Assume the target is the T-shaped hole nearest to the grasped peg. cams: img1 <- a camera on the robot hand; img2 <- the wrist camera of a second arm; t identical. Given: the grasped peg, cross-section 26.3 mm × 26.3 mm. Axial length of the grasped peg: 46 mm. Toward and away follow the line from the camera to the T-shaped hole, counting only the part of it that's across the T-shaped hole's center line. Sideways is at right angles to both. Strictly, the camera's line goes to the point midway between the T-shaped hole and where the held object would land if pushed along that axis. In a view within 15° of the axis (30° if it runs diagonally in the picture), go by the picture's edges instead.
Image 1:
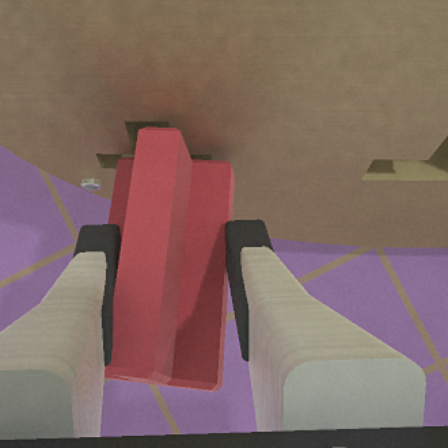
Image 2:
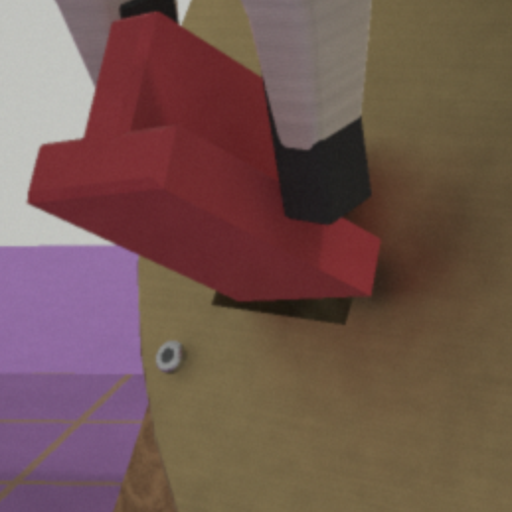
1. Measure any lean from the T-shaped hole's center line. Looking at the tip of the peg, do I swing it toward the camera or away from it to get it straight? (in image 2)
Away
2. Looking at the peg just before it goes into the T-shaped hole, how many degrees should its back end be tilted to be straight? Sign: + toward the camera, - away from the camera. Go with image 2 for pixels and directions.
+4°
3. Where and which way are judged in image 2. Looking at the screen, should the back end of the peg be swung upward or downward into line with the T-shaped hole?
upward
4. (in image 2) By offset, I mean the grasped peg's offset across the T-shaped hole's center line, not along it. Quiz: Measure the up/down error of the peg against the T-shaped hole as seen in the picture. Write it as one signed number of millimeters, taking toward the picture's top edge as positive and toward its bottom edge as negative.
+4 mm
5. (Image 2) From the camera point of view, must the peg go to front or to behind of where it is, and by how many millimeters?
To behind, 4 mm
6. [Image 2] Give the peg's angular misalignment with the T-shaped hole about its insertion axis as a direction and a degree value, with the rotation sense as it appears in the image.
anticlockwise 7 deg
